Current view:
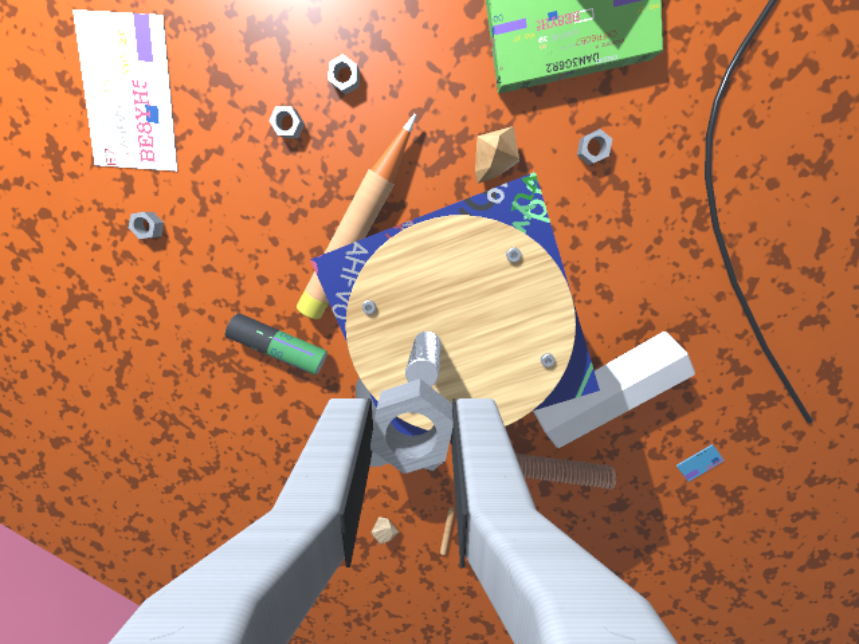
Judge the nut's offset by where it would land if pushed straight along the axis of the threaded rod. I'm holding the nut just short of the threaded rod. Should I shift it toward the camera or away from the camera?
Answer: I should shift it away from the camera.
